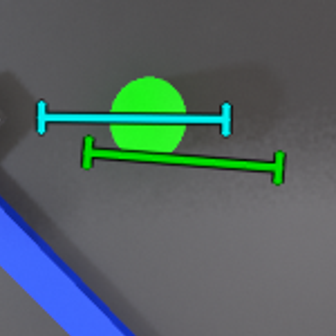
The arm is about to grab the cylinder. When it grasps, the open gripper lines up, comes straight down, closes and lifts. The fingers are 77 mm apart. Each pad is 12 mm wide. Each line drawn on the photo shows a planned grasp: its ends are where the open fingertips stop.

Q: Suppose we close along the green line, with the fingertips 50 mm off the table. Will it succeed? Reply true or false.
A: false
